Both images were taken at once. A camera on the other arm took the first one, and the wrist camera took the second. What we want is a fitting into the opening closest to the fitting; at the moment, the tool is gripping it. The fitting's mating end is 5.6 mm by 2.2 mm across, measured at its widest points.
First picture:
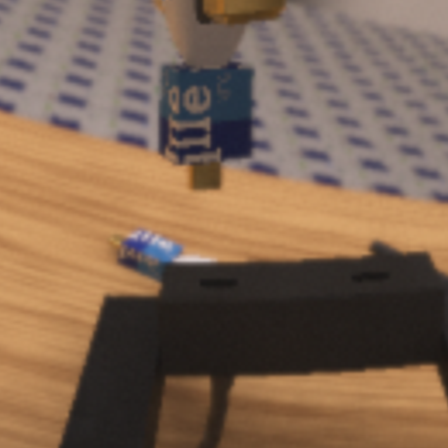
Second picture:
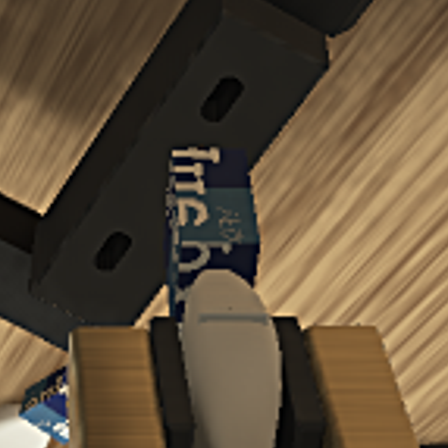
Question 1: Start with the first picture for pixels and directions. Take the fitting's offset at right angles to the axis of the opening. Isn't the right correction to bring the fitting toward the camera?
No
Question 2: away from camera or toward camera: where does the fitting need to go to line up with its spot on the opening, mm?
away from camera, 4 mm
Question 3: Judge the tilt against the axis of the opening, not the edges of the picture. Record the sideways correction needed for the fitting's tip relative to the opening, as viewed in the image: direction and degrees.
Right, 3°
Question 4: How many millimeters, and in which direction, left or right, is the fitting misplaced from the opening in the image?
1 mm, left
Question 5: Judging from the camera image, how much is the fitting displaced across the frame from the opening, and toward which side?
1 mm toward the left
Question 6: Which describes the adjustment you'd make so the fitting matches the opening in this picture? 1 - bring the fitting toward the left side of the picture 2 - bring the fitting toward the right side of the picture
2
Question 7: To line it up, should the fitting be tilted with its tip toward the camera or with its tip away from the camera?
Tilt it 6° with its tip away from the camera.
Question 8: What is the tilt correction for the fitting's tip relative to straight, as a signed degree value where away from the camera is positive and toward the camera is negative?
+6°
